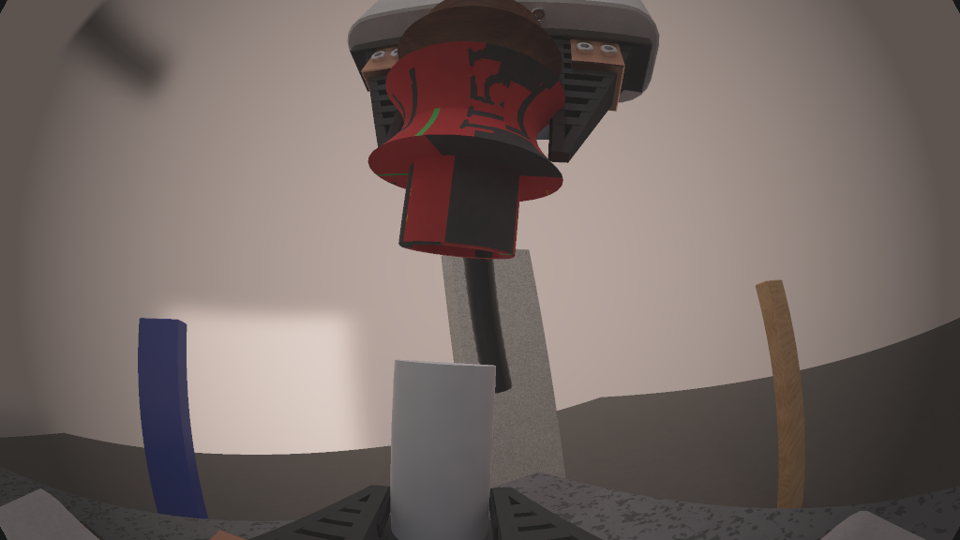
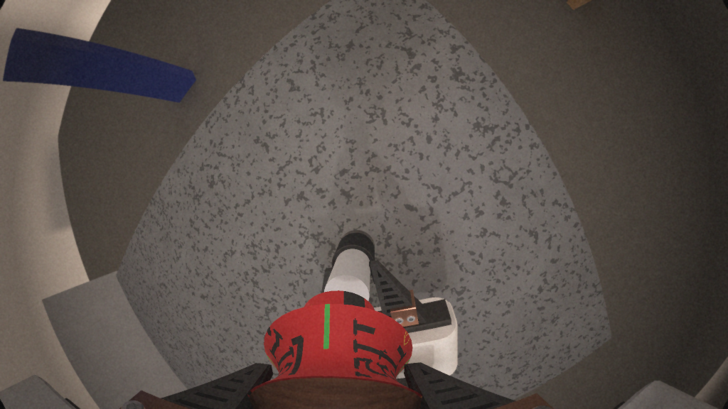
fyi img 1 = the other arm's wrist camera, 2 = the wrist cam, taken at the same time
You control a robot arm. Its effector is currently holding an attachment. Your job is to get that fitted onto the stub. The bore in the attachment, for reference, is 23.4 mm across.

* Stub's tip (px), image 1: [445, 363]
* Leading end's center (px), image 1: [456, 251]
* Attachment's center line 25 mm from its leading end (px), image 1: [466, 159]
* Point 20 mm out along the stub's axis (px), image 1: [450, 277]
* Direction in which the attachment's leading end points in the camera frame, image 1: [-0.10, 0.99, -0.05]
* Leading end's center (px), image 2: [339, 318]
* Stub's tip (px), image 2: [346, 295]
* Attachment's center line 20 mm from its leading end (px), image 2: [337, 357]
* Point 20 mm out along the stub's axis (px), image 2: [341, 316]
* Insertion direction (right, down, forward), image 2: [0.04, -0.14, 0.99]
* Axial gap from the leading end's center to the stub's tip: 27.9 mm
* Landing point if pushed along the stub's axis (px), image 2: [346, 287]
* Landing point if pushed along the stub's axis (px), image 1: [450, 363]

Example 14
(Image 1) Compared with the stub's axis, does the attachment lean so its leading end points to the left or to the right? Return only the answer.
Left

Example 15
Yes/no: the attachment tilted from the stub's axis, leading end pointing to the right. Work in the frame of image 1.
No

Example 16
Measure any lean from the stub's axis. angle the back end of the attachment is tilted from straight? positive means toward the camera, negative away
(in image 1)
+12°

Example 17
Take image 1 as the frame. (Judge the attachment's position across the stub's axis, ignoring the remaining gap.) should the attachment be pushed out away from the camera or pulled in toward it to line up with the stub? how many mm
pulled in toward the camera, 4.3 mm

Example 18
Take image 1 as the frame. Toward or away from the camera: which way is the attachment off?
Away from the camera

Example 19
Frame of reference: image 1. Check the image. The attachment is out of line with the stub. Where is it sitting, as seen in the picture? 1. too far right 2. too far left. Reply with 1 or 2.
1

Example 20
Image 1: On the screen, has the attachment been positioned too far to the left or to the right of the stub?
It has been positioned too far to the right.
